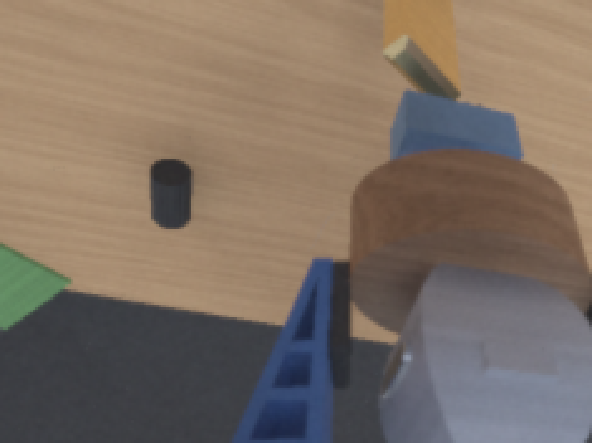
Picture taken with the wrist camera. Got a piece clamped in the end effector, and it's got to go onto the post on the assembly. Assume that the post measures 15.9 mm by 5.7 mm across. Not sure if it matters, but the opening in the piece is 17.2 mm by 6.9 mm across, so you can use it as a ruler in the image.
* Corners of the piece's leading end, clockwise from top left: (404, 87), (515, 113), (494, 156), (389, 133)
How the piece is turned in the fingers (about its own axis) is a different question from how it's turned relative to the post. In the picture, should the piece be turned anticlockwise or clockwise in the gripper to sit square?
anticlockwise
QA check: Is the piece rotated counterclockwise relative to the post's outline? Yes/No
Yes
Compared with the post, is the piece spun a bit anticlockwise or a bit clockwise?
anticlockwise
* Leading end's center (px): (452, 123)
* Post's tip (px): (423, 79)
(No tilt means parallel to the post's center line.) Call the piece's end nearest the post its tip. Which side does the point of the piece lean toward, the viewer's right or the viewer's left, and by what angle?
The viewer's left, 2°
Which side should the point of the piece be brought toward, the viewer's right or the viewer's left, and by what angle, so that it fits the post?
The viewer's right, 2°
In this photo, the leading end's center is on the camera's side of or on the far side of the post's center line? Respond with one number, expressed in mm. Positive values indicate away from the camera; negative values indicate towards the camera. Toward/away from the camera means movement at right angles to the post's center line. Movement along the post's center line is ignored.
6
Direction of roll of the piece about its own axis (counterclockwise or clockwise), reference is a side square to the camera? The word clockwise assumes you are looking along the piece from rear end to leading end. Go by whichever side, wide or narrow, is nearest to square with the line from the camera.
Clockwise
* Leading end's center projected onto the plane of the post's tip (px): (450, 106)
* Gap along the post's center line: 5 mm
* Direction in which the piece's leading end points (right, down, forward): [-0.05, -0.77, 0.63]
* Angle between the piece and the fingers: 0°
